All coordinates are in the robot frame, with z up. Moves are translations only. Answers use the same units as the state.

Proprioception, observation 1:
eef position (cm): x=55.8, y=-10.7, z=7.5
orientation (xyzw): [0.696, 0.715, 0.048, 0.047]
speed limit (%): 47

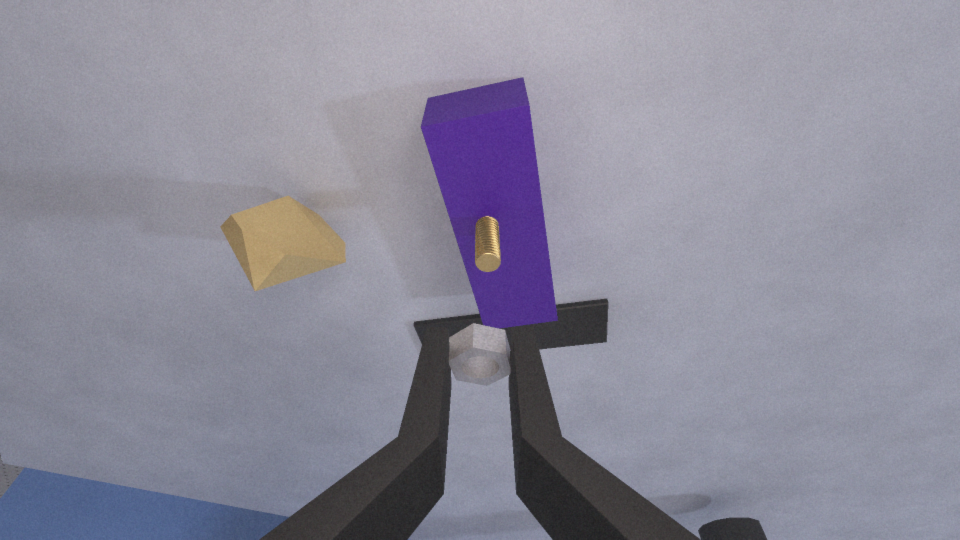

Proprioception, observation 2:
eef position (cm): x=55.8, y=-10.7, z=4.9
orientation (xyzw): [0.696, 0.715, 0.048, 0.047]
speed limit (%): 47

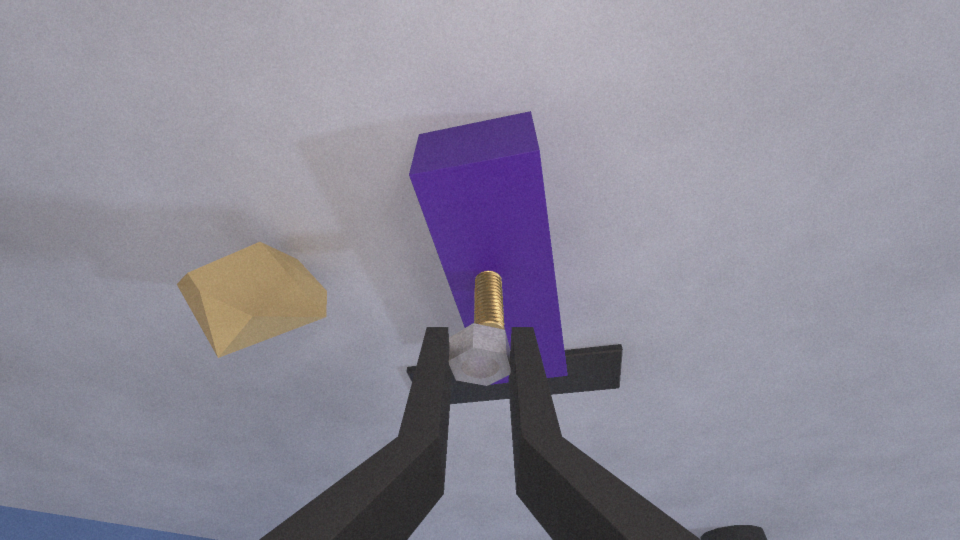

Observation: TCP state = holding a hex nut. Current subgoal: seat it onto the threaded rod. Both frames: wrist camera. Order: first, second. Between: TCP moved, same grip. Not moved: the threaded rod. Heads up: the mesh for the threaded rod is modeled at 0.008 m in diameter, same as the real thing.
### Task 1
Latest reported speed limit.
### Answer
47%

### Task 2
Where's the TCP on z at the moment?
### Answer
4.9

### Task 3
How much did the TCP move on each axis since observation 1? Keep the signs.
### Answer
x=0.0, y=0.0, z=-2.6

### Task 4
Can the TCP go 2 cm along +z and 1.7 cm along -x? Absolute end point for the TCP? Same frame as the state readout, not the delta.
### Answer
x=54.1, y=-10.7, z=6.9

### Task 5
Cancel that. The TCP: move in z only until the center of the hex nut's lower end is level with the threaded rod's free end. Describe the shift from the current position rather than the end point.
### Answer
x=0.0, y=0.0, z=-0.9
